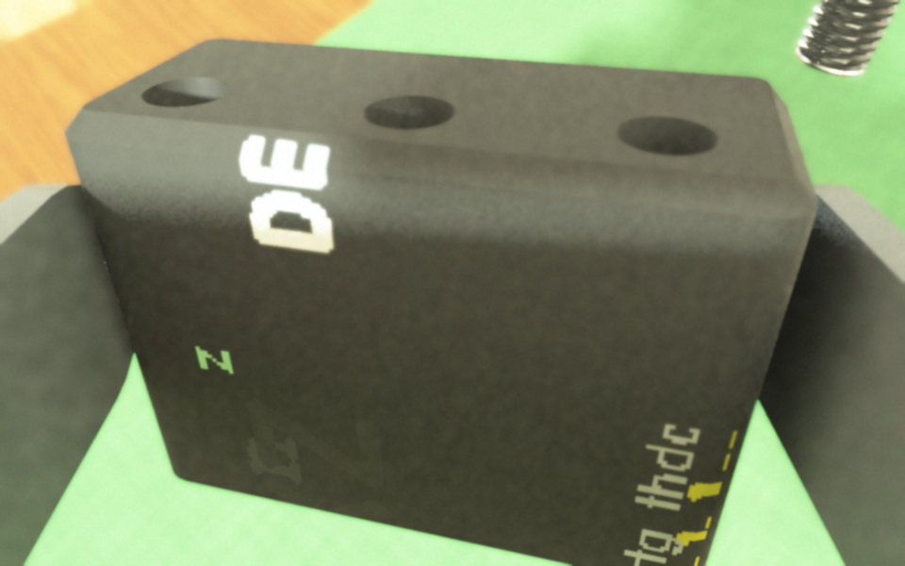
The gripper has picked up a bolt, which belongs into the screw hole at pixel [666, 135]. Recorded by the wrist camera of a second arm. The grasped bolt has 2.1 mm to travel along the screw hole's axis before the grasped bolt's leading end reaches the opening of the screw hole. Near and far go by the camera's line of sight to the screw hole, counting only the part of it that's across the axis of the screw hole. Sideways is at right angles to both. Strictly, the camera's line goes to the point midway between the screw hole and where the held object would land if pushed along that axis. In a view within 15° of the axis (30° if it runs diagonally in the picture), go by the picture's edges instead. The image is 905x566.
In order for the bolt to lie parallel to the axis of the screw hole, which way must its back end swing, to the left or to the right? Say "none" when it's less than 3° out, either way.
left
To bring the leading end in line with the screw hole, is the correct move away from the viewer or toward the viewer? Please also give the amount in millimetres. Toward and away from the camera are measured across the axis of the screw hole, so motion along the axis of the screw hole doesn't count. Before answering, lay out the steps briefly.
Leading end at (828, 62), screw hole at (666, 135)
Gap along the axis ≈ 2.1 mm
Pushed straight in, it lands at (822, 85)
Its miss has a component of 68.4 px away from the viewer
Scale that way ≈ 4.26 px/mm
Offset = 68.4 / 4.26 = 16.1 mm
So: toward, 16.1 mm
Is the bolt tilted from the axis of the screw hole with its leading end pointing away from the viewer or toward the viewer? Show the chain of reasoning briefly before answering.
If it were straight, the bolt would be seen about 75° from end-on
It's seen about 70° from end-on
Its back end leans 75 - 70 = 5° toward the viewer, so its leading end points away from the viewer
So: away
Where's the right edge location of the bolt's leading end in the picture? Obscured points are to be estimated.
(864, 71)
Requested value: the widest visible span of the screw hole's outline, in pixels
103 px
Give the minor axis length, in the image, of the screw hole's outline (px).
38 px
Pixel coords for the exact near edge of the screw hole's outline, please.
(657, 154)
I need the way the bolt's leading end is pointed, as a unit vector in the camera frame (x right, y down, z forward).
[-0.11, 0.73, 0.68]
